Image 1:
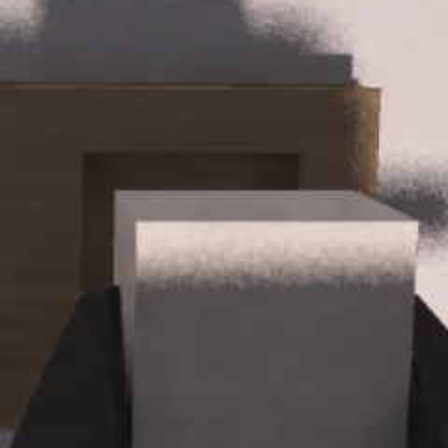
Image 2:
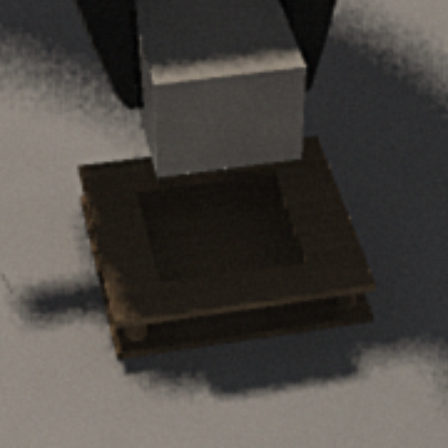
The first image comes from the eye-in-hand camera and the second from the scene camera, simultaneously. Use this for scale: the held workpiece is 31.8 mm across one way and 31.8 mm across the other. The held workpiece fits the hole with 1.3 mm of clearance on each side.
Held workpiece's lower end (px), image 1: (231, 308)
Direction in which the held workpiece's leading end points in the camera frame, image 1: [-0.05, -0.15, 0.99]
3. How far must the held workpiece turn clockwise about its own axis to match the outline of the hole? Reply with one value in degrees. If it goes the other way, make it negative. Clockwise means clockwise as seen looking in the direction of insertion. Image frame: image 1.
0
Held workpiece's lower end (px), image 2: (214, 123)
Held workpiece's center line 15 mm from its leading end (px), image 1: (255, 337)
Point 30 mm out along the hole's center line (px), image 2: (219, 122)
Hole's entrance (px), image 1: (190, 261)
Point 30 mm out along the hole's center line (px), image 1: (225, 305)
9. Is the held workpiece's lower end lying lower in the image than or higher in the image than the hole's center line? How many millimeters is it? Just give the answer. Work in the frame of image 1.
0.5 mm lower
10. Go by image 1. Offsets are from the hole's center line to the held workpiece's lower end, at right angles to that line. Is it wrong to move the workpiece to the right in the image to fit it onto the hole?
Yes
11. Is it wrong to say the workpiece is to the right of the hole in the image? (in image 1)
No
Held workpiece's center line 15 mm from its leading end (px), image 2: (214, 67)
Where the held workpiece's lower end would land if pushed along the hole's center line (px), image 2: (214, 222)
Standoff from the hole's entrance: 29.5 mm
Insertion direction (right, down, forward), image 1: [-0.05, -0.15, 0.99]
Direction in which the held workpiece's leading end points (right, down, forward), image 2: [-0.03, 0.67, 0.74]
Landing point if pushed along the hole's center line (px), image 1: (196, 263)
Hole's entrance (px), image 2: (219, 223)
